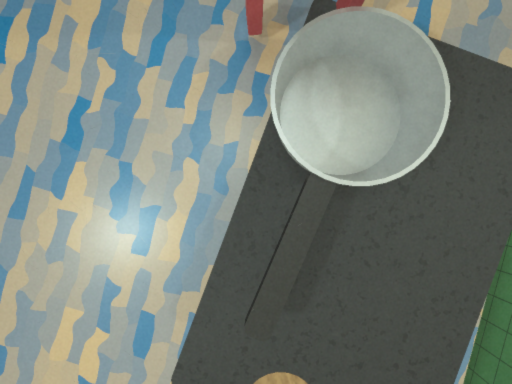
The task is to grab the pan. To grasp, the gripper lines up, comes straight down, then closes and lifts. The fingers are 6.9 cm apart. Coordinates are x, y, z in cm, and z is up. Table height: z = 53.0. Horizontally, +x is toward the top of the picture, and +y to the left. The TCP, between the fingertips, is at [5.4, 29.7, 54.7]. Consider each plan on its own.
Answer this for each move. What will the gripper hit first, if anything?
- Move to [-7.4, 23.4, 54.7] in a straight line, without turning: The pan
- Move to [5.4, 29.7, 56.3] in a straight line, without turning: Nothing
